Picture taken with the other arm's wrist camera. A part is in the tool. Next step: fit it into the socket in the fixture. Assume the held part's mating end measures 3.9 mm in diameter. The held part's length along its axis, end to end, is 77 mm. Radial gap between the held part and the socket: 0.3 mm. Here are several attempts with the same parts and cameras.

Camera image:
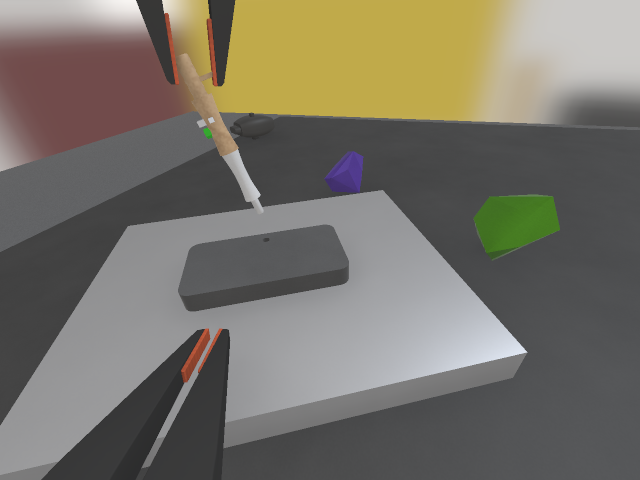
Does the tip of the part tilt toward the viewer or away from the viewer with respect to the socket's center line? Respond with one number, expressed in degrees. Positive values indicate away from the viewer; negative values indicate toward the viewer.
-5
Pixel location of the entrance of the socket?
[266, 239]

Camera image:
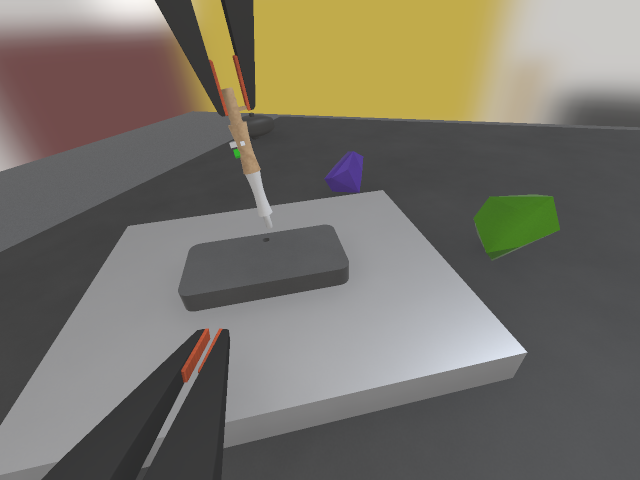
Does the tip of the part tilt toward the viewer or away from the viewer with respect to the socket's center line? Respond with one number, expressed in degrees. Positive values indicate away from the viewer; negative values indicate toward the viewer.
-8
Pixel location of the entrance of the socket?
[266, 239]

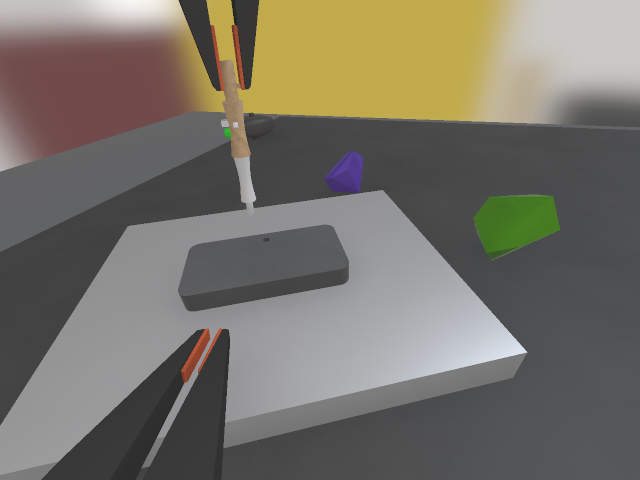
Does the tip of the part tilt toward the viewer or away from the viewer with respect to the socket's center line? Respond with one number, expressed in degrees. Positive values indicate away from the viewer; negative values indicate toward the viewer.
+1
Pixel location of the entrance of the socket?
[266, 239]

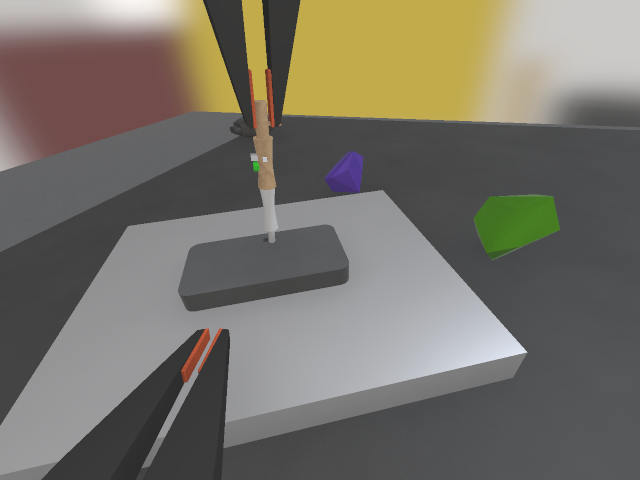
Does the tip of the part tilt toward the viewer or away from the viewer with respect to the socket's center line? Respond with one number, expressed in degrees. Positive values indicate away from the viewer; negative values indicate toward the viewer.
-1
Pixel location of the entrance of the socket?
[266, 239]

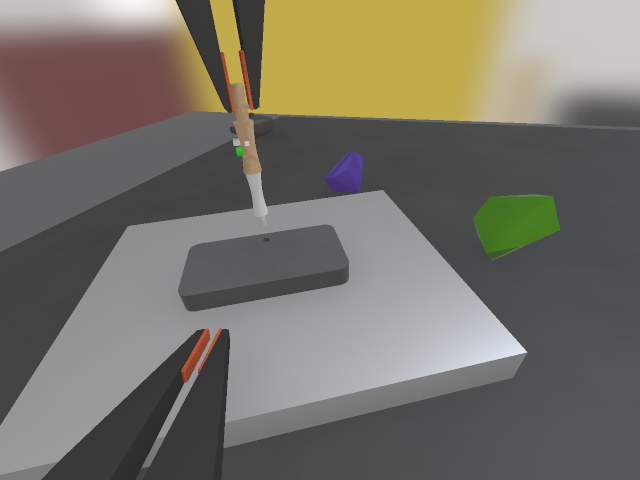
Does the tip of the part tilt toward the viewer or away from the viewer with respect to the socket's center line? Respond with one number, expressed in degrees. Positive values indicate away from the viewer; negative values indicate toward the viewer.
0
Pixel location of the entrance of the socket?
[266, 239]

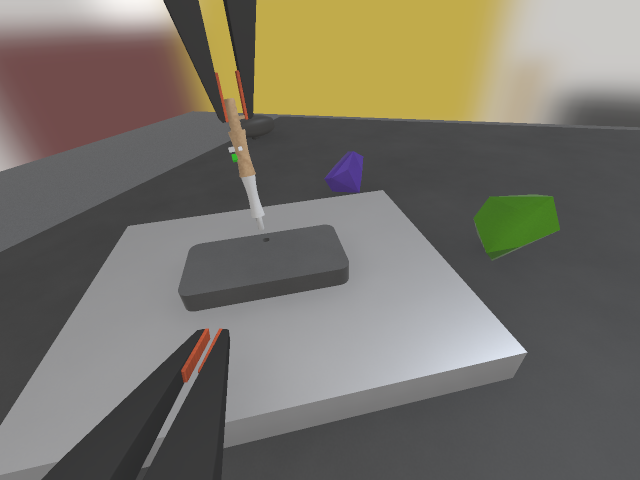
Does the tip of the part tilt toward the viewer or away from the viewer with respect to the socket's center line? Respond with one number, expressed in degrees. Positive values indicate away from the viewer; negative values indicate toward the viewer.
-12
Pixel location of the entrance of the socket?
[266, 239]

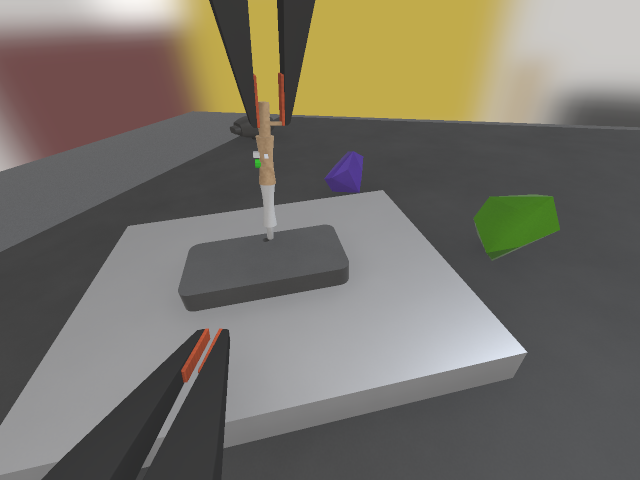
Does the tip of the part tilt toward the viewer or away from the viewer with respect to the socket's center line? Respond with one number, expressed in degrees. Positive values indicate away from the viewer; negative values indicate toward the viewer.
-6
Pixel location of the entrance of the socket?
[266, 239]

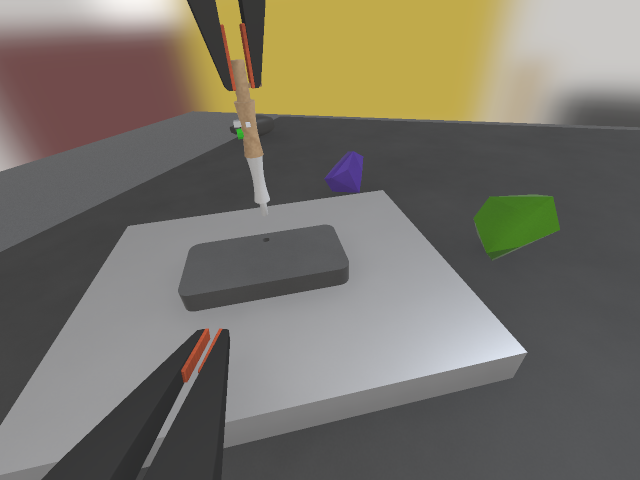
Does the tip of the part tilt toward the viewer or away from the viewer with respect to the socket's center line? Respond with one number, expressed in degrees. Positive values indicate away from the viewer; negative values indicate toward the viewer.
0
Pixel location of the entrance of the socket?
[266, 239]
